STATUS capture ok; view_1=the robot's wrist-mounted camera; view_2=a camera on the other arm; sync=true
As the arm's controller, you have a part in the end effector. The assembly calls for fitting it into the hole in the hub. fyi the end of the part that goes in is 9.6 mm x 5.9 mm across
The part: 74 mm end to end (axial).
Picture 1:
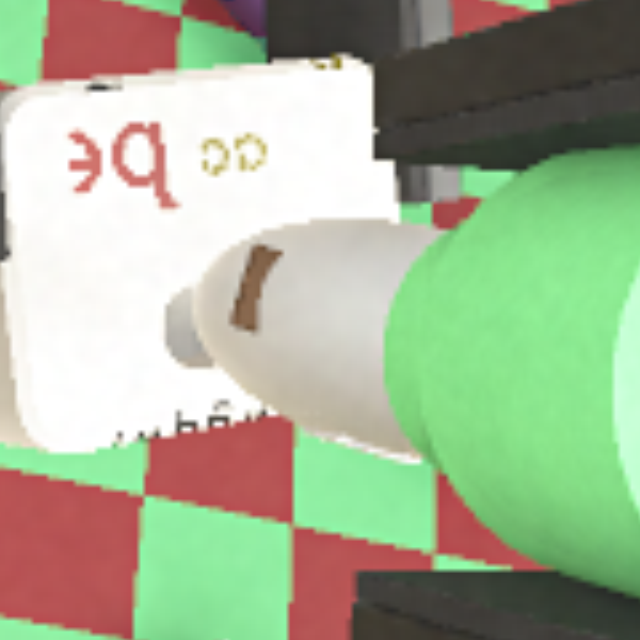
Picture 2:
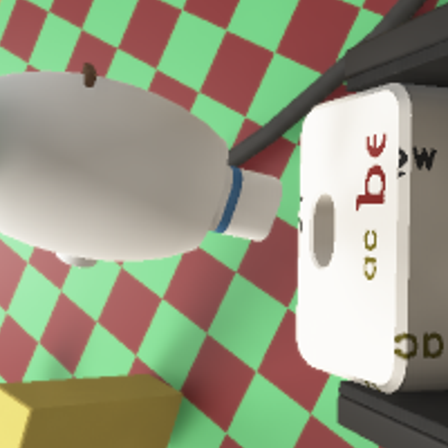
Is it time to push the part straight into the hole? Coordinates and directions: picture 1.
No. Tilt the part's back end 10° further from the camera, pivoting on its leading end. Twist it 24° anticlockwise, as seen from its back end. Shift the part 2.8 mm further from the camera. Then guide it straight in.
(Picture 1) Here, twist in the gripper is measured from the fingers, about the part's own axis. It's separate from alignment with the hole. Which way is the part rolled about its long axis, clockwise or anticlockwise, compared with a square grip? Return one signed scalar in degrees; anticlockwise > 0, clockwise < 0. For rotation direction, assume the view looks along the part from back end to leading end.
-14
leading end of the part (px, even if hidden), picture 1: (247,321)
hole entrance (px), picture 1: (219,324)
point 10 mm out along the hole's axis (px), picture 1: (283,327)
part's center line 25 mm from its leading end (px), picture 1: (384,337)
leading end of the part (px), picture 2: (269,209)
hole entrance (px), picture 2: (321,229)
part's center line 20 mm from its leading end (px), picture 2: (135,179)
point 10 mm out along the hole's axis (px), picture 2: (259,228)
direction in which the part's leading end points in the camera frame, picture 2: [0.92, 0.20, 0.34]
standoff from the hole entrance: 8.8 mm
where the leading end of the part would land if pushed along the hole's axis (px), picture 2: (324,211)
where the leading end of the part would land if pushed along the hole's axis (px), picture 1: (191,318)
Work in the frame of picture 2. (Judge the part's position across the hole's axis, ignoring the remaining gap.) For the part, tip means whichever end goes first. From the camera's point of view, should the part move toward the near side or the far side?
Toward the far side.
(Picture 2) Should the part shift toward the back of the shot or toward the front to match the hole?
Toward the back
